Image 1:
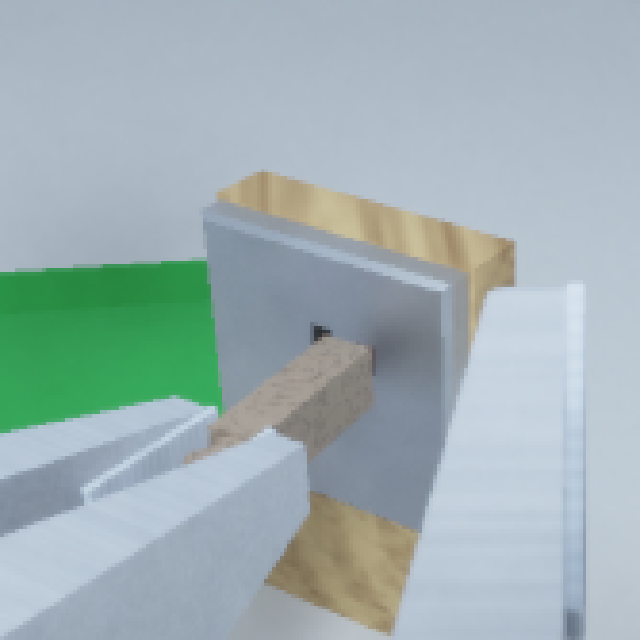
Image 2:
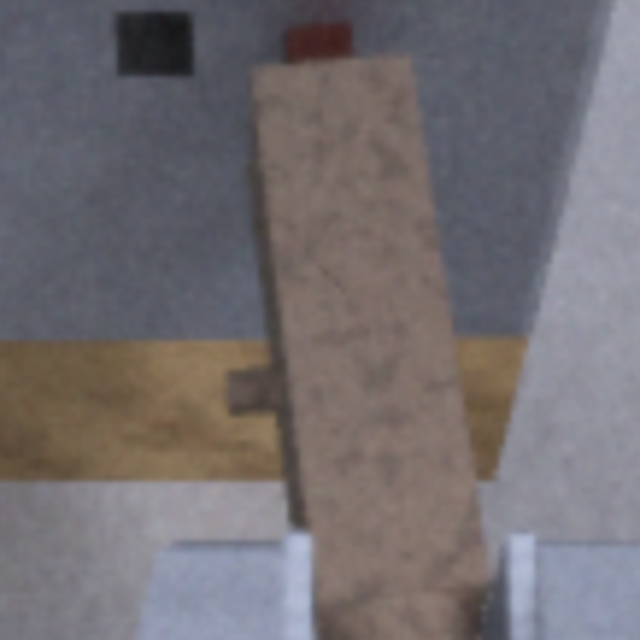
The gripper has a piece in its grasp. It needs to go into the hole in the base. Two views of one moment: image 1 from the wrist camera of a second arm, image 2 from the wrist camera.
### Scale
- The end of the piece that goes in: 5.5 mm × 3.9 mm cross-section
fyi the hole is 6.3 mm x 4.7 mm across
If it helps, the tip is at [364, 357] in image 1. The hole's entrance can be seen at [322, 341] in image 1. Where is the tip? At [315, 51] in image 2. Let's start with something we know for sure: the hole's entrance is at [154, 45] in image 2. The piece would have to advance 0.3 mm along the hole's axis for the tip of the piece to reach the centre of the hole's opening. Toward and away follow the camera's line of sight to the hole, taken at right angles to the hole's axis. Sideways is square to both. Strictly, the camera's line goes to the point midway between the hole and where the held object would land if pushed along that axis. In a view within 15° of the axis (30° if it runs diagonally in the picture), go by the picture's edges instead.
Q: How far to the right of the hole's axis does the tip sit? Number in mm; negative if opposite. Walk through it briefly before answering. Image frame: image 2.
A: Tip at [315, 51], hole at [154, 45]
Gap along the axis ≈ 0.3 mm
Pushed straight in, it lands at [315, 46]
Its miss has a component of 161.1 px right
Scale that way ≈ 16.37 px/mm
Offset = 161.1 / 16.37 = 9.8 mm
Answer: 9.8
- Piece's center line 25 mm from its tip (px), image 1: [285, 423]
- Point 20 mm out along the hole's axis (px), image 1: [249, 388]
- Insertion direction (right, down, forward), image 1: [0.49, -0.44, 0.75]
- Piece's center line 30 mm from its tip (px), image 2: [376, 490]
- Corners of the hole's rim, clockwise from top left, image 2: [114, 12], [192, 12], [193, 77], [118, 77]
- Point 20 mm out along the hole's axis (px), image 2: [151, 331]
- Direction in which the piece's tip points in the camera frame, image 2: [-0.10, -0.93, 0.35]
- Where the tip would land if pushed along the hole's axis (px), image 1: [365, 357]

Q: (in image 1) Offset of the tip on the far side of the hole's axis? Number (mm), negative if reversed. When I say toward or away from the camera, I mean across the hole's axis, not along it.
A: -7.3
